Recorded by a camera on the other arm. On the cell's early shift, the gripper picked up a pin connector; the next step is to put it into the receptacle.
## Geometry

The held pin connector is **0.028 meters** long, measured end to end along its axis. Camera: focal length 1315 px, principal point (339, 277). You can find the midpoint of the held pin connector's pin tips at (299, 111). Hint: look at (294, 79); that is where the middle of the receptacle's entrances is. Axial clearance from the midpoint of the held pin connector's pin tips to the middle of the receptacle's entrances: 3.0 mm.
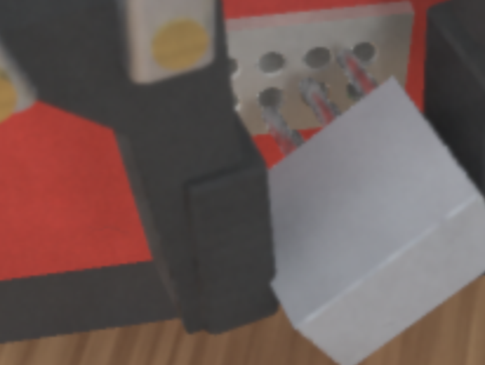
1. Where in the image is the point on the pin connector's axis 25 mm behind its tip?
(397, 268)
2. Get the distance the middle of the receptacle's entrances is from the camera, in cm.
14.6 cm
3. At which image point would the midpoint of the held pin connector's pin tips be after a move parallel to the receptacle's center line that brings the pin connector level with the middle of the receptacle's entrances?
(294, 92)
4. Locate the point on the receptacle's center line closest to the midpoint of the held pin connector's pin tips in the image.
(299, 98)
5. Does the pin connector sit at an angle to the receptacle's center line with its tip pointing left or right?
Left
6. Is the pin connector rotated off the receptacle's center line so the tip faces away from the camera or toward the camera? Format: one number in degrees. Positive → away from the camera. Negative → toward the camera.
0
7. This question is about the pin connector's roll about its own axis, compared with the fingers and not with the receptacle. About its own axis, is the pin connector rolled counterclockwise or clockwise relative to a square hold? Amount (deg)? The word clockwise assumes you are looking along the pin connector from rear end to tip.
Counterclockwise, 28°
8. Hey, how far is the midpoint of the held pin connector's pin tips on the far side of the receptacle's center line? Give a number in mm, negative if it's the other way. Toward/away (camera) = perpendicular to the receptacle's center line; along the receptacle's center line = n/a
+1.9
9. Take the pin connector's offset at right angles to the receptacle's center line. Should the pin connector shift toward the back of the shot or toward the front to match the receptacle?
Toward the front
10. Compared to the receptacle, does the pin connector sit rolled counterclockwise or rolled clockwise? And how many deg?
Counterclockwise, 32°
